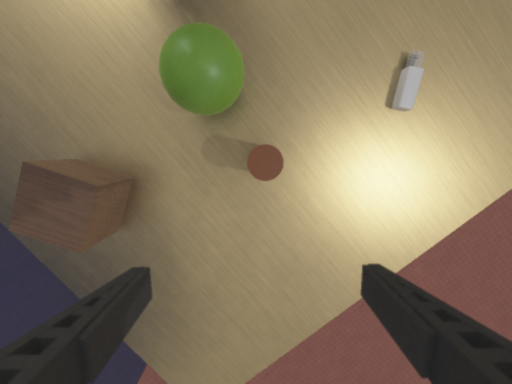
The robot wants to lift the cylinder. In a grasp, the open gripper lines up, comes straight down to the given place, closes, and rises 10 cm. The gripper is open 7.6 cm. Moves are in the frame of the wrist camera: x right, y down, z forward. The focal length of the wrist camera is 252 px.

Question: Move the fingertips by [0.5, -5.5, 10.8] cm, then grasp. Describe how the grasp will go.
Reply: It's held firmly, and lifts cleanly.
